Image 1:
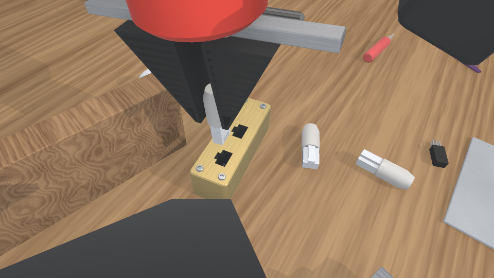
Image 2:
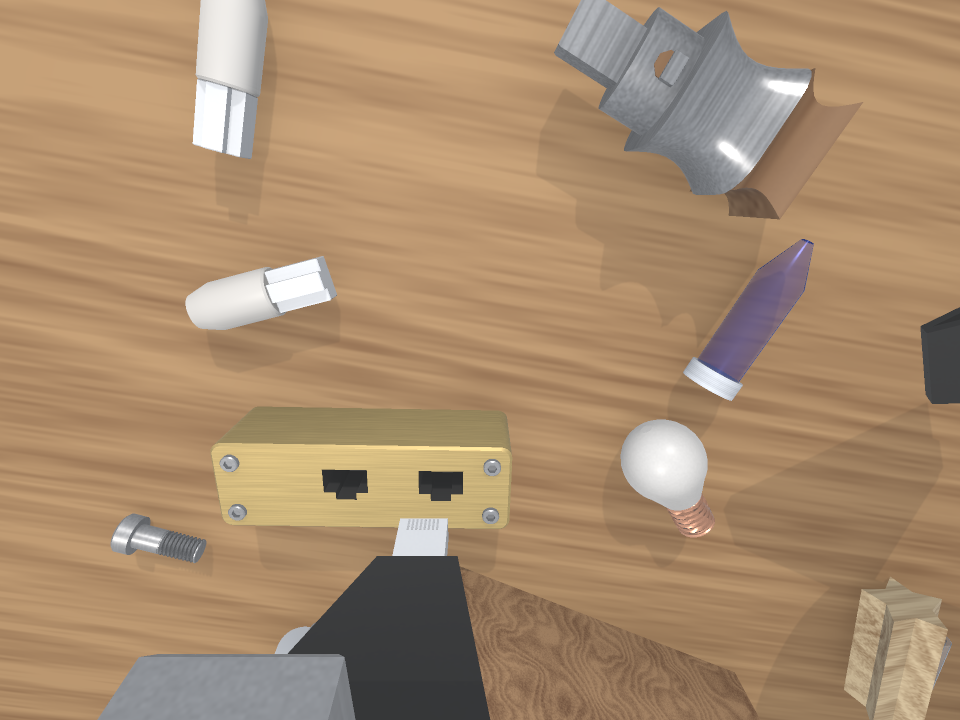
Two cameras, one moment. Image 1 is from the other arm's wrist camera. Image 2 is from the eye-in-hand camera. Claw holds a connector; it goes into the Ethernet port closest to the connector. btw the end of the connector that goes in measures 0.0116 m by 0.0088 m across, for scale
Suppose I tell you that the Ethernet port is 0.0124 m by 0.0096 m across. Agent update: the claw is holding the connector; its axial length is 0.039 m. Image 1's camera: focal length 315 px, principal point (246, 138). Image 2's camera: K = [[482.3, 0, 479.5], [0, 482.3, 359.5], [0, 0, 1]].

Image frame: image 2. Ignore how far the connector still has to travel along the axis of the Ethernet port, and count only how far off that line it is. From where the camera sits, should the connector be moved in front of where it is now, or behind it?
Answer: in front
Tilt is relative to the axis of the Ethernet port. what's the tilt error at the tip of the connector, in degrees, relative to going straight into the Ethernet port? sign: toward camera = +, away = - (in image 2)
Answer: +5.6°
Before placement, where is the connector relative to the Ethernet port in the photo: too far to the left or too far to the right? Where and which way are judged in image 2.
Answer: It's too far to the left.
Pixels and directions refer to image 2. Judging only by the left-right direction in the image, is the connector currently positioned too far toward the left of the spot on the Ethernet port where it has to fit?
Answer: Yes
